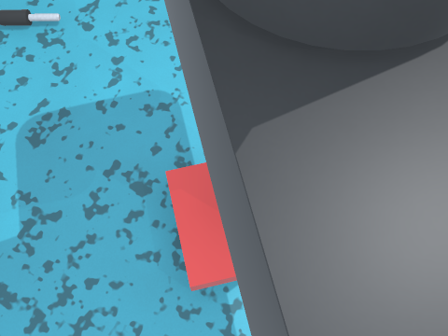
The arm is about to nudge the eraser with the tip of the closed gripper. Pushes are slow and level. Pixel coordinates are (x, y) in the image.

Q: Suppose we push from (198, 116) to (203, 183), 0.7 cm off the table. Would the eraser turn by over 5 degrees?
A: No.
